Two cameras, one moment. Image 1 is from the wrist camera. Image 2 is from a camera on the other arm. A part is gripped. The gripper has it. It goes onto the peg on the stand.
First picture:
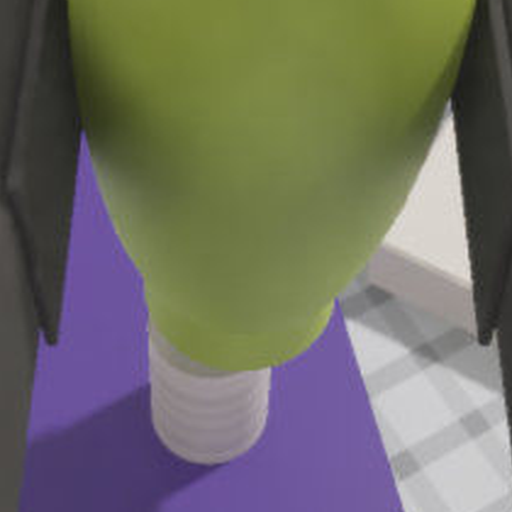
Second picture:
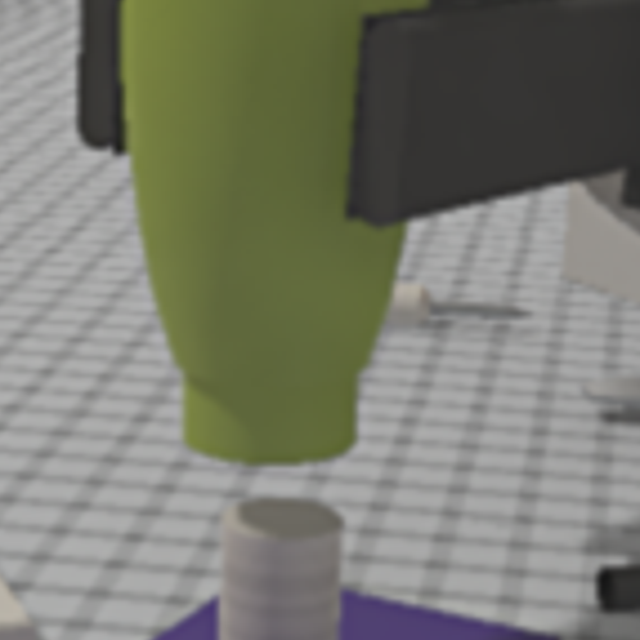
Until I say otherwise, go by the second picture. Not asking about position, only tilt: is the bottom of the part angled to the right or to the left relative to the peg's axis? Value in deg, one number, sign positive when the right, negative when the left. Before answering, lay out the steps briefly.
Bottom at (270, 440)
50 mm back along its center line: (275, 20)
If it were straight, that would be at (284, 22)
The difference has a component of 9.3 px to the left
At about 8.86 px/mm, that's 9.3 / 8.86 = 1.0 mm
Its upper end leans asin(1.0 / 50) = 1° that way, so its bottom points to the right
So: 1

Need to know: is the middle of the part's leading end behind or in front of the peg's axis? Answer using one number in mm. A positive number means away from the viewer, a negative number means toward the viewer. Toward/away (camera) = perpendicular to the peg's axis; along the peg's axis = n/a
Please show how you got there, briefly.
The second picture: bottom at (270, 440), peg at (283, 518)
The first picture: bottom at (239, 286), peg at (211, 321)
Let g be the gap along the axis, d the offset away from the second picture's camera, and s the offset to the right in the second picture
s ≈ -1.9 mm
In the second picture it looks 9.4 mm out along the axis: 0.94 g + 0.35 d = 9.4
In the first picture it looks 3.8 mm out along the axis: 0.5 g - 0.67 d - 0.54 s = 3.8
Solving: g = 9.0 mm, d = 2.6 mm
So: 2.6

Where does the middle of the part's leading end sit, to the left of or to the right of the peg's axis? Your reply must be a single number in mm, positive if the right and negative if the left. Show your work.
Bottom at (270, 440), peg at (283, 518)
Gap along the axis ≈ 9.0 mm
Pushed straight on, it lands at (267, 510)
Its miss has a component of 15.5 px to the left
Scale that way ≈ 8.2 px/mm
Offset = 15.5 / 8.2 = 1.9 mm
So: -1.9

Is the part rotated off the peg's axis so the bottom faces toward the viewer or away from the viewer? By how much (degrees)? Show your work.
If it were straight, the part would be seen about 72° from end-on
It's seen about 73° from end-on
Its upper end leans 73 - 72 = 1° away from the viewer, so its bottom points toward the viewer
So: toward, 1°
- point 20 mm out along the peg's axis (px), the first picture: (213, 223)
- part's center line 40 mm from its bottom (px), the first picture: (263, 48)
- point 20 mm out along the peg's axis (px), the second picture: (289, 360)
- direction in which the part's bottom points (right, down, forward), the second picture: [-0.02, 0.93, 0.36]
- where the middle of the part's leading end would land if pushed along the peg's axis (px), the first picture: (237, 327)
